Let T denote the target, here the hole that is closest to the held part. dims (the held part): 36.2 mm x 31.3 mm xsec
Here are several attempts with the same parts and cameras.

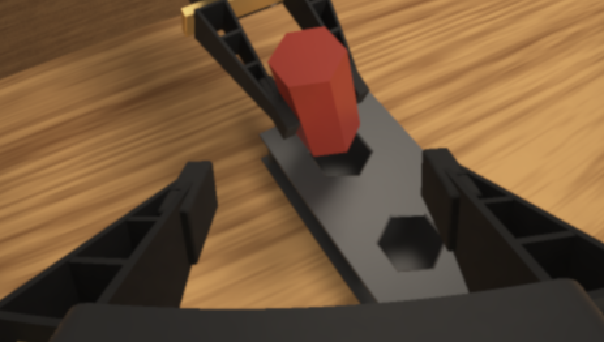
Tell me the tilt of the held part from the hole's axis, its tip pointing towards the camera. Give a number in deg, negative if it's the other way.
-9
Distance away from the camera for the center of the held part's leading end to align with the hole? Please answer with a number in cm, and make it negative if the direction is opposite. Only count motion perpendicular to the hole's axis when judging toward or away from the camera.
-0.04
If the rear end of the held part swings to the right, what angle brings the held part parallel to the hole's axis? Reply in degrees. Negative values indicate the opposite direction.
10

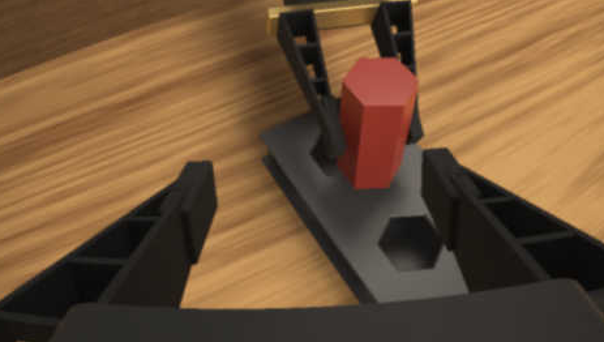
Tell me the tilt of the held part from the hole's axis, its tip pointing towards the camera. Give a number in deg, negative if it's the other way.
2
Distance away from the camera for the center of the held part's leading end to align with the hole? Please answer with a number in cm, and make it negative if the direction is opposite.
1.05
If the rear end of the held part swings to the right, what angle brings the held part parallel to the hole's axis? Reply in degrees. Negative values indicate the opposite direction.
2
